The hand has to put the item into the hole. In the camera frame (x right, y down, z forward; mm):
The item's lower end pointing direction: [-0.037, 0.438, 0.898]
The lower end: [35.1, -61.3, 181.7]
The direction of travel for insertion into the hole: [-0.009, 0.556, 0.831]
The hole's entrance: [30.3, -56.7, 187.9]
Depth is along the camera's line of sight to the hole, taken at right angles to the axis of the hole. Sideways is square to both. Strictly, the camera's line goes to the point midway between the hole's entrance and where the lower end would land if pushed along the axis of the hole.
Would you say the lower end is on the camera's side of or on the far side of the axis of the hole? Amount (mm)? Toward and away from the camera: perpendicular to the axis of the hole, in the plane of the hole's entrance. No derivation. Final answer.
far side, 1 mm
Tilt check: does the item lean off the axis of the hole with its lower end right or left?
left
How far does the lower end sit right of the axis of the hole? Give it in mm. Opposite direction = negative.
+4
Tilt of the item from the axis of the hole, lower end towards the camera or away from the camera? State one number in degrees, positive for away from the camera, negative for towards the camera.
+7
